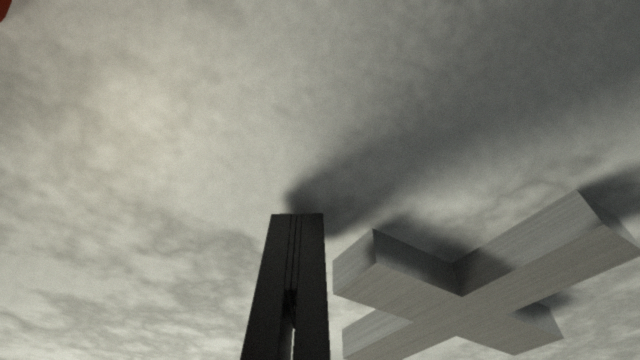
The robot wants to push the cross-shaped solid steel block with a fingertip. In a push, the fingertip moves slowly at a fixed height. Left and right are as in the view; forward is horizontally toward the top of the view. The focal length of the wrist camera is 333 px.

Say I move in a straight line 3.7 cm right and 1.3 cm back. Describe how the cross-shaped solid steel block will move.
It slides, and turns clockwise by about 5° (seen from above).
